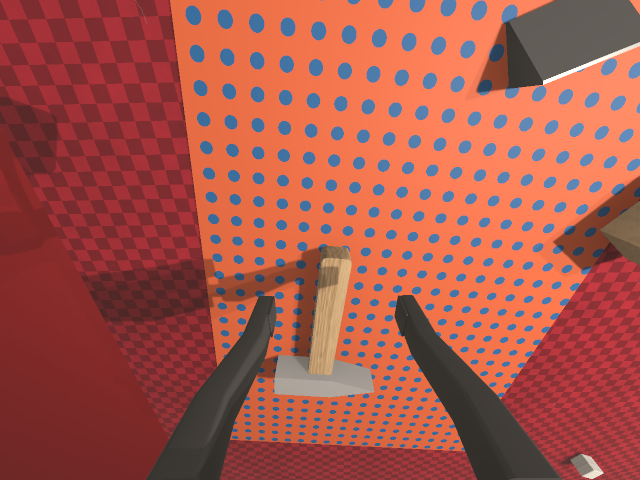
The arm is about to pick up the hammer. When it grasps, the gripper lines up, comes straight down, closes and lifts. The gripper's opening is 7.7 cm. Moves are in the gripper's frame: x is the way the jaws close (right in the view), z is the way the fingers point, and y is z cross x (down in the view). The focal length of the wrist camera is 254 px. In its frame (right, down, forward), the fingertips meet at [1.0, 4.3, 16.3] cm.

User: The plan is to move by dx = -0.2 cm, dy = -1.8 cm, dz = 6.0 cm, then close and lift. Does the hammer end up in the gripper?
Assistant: No
